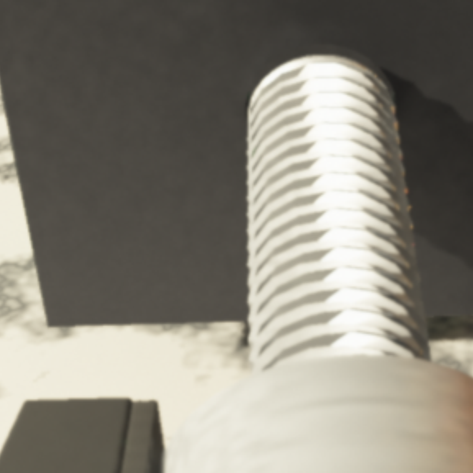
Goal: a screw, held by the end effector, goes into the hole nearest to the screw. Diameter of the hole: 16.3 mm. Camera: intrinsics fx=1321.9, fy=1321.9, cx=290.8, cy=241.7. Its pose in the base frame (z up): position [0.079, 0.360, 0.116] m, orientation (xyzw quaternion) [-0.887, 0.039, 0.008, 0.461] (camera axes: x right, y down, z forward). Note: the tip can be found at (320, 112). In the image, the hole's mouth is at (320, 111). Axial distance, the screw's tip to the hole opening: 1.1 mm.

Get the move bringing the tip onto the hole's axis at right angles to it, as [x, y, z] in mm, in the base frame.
[0.0, 0.0, -0.5]
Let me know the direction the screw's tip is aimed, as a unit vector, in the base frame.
[0.04, 0.99, 0.12]
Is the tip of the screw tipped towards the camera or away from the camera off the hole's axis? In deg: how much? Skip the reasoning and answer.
towards, 7 degrees
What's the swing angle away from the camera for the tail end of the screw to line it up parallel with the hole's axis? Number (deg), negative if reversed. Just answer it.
-7
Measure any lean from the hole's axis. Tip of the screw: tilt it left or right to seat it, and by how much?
Right by 2°
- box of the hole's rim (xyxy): [245, 44, 395, 175]
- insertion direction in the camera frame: [0.02, -0.58, 0.82]
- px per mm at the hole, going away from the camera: 8.1
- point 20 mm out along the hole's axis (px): (321, 215)
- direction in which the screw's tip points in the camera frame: [-0.03, -0.67, 0.74]
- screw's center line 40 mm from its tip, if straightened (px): (321, 353)
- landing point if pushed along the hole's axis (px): (320, 107)
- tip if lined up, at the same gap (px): (320, 116)
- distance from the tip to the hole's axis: 0.5 mm
